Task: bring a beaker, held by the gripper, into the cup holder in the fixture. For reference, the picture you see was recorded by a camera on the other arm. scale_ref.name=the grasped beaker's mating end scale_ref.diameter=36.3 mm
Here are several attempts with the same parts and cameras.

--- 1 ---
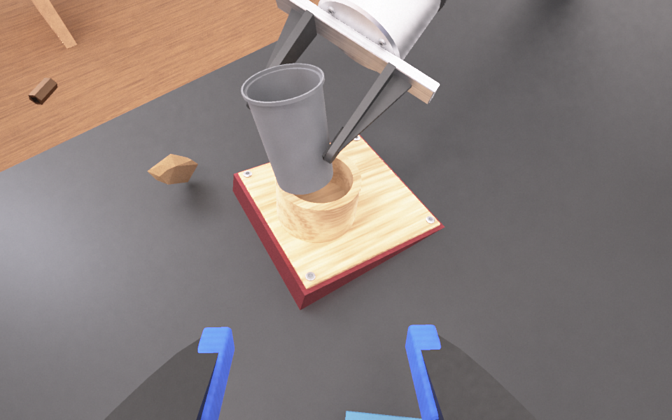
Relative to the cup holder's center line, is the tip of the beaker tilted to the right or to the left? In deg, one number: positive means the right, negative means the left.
13
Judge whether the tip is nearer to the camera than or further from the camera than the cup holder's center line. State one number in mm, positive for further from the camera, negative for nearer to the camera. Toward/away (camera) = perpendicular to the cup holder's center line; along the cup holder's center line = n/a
-4.1
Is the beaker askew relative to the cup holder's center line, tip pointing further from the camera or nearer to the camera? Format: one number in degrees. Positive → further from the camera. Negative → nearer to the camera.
-7
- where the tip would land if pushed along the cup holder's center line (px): [304, 180]
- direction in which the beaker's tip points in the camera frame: [0.13, 0.72, 0.68]
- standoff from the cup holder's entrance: 4.6 mm

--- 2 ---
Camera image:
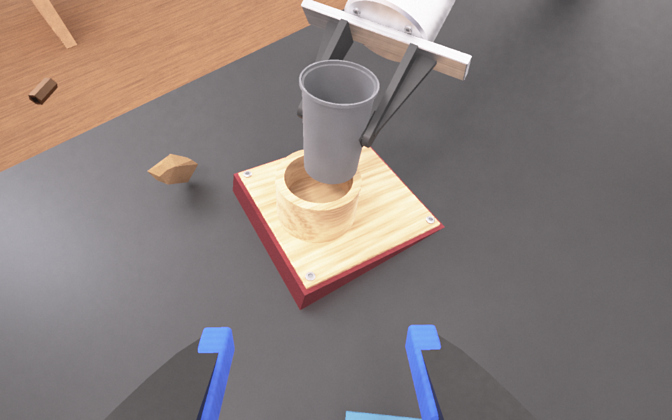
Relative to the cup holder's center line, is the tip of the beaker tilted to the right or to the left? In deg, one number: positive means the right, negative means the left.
0
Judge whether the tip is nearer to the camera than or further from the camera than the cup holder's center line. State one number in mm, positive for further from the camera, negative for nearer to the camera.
12.5
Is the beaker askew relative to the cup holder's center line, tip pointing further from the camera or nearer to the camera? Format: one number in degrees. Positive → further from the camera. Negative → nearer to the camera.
0
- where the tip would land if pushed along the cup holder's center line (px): [330, 164]
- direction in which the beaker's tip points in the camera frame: [-0.09, 0.64, 0.77]
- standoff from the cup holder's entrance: 0.2 mm

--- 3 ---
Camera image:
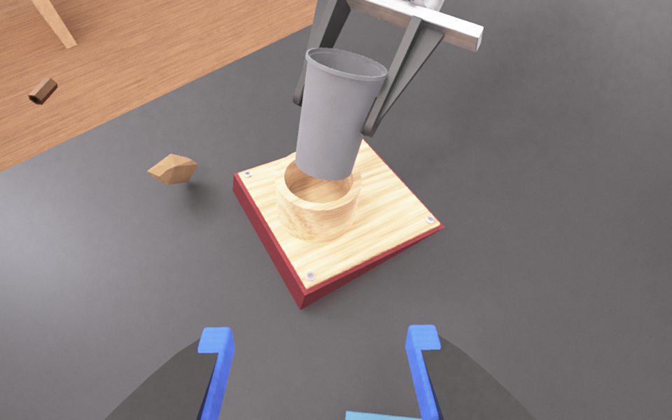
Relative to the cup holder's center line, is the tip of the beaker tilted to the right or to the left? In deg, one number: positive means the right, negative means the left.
-7
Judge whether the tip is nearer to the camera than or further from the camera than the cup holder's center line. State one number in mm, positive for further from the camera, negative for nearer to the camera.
-2.7
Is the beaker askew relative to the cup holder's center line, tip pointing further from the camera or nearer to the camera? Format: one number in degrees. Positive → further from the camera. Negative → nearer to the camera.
-15
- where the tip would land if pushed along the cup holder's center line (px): [322, 180]
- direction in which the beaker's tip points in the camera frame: [-0.22, 0.79, 0.57]
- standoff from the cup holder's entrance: 14.1 mm

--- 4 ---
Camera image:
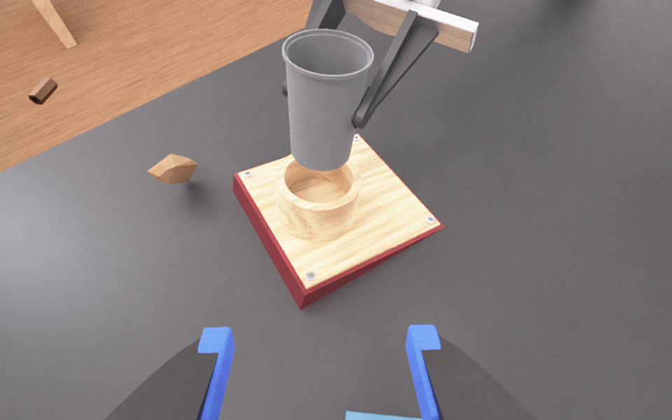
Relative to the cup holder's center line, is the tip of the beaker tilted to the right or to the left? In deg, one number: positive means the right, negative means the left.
0
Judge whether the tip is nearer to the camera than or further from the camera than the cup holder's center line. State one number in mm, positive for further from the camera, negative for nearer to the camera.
0.0
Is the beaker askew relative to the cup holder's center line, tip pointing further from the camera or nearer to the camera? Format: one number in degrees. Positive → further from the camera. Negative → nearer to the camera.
0
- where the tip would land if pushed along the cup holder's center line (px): [318, 177]
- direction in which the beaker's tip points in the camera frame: [-0.09, 0.64, 0.77]
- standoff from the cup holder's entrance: 23.4 mm

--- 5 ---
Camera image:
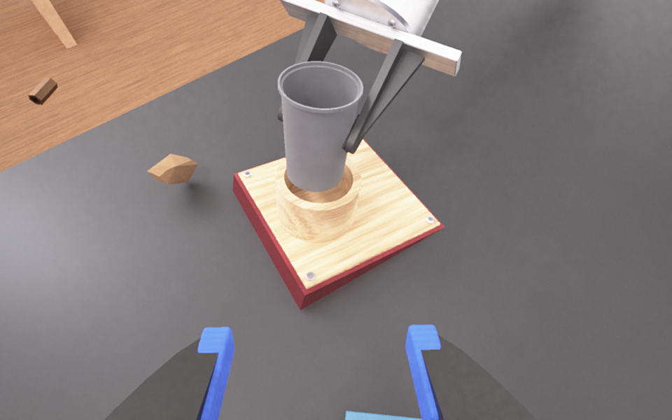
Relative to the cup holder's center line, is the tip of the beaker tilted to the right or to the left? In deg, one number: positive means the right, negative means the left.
0
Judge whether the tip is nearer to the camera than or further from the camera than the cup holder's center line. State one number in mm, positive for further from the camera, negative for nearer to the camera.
-0.2
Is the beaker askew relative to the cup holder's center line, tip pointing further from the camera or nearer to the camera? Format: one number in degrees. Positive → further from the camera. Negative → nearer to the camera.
0
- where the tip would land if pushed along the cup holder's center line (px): [314, 176]
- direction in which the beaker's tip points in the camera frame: [-0.09, 0.64, 0.77]
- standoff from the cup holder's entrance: 5.3 mm

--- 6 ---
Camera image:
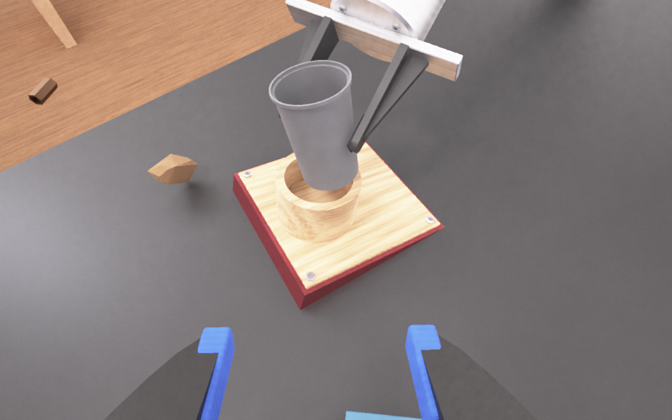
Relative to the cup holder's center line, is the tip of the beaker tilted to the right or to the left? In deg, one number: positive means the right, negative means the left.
14
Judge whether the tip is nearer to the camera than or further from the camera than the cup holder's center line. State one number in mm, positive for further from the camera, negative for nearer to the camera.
0.5
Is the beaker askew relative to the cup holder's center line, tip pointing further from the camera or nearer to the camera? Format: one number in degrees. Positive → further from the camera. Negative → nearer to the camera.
-2
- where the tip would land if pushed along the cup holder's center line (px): [329, 177]
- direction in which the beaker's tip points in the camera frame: [0.16, 0.66, 0.73]
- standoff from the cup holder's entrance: 6.3 mm

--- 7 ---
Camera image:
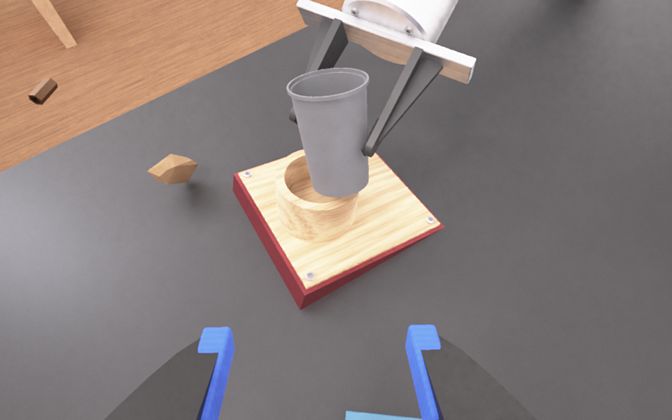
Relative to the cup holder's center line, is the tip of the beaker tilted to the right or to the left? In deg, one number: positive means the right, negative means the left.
12
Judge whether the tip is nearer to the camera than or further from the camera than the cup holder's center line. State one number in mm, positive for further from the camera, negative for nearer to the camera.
-6.8
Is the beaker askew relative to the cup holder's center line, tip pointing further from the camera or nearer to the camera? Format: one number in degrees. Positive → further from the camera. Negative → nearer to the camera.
-13
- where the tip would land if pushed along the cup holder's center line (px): [339, 186]
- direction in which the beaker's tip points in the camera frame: [0.12, 0.79, 0.60]
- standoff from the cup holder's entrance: 5.6 mm

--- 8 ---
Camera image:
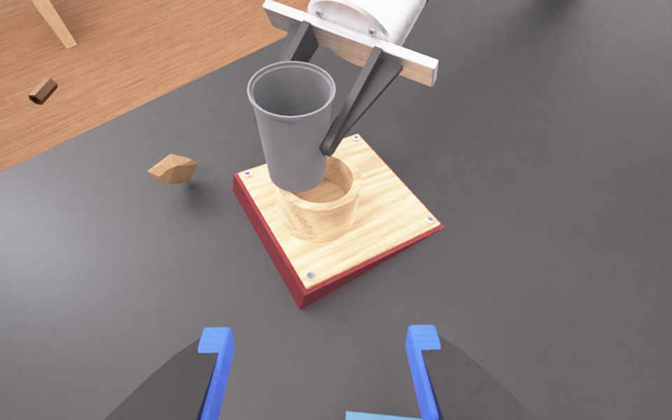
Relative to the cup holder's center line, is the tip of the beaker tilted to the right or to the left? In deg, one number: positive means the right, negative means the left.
3
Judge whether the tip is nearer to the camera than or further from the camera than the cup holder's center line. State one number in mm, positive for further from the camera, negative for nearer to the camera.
-0.8
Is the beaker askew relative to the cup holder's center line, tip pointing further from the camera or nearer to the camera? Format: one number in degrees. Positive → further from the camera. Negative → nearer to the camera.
5
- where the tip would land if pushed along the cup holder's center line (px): [297, 176]
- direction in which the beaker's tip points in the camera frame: [-0.04, 0.57, 0.82]
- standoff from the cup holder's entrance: 6.2 mm
